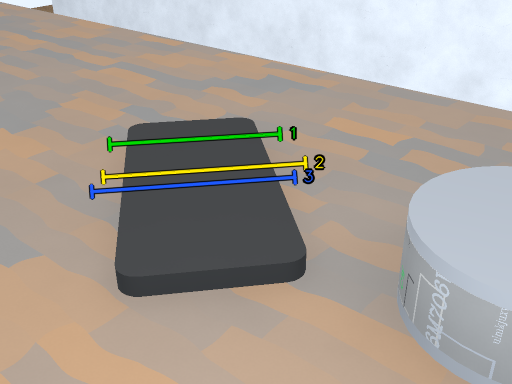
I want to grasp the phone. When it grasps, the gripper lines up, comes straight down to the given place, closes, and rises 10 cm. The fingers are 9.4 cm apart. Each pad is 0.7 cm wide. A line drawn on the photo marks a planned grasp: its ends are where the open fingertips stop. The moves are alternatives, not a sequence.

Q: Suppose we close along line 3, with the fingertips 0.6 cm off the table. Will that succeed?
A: Yes.

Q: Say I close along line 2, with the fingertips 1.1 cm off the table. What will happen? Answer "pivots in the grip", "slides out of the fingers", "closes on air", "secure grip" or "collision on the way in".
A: closes on air

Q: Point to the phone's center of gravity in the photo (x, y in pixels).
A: (200, 185)
